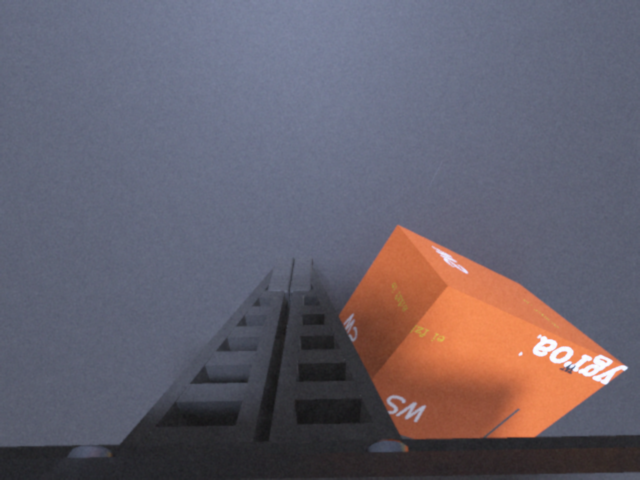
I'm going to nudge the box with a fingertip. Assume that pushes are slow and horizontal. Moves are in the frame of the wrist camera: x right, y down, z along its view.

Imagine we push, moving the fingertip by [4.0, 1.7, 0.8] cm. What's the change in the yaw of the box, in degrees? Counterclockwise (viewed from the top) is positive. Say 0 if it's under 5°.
0

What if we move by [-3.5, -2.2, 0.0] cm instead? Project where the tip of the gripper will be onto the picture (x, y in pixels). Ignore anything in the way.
[202, 211]

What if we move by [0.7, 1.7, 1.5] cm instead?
[314, 304]

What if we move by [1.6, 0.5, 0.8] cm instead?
[335, 279]

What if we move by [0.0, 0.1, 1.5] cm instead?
[298, 268]

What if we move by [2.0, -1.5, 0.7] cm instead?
[346, 230]

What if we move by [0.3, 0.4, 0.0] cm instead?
[303, 281]

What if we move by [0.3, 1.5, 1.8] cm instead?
[305, 297]
